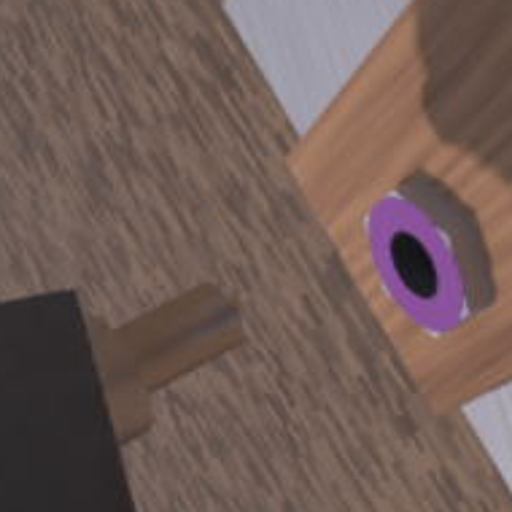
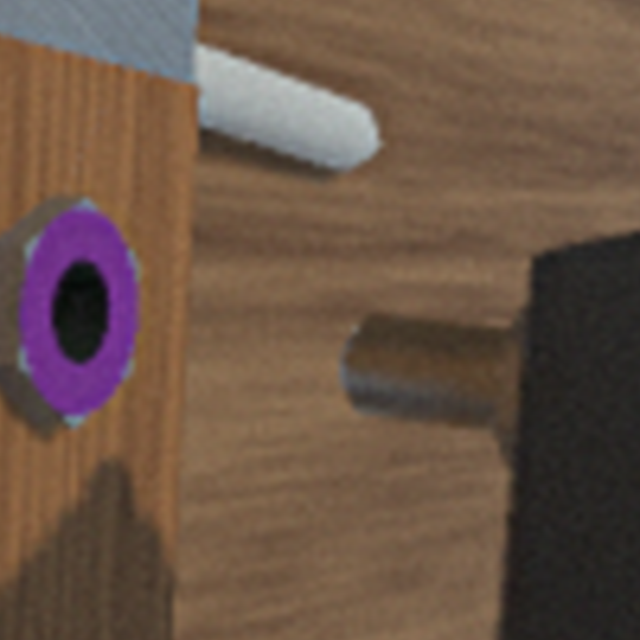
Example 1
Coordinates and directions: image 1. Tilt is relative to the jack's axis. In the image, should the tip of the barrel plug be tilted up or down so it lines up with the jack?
down

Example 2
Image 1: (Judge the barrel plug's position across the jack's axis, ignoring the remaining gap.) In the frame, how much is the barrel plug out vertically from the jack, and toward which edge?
2.8 mm, toward the top edge

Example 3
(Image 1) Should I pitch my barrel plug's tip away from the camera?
No.

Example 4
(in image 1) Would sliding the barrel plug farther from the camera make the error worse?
No
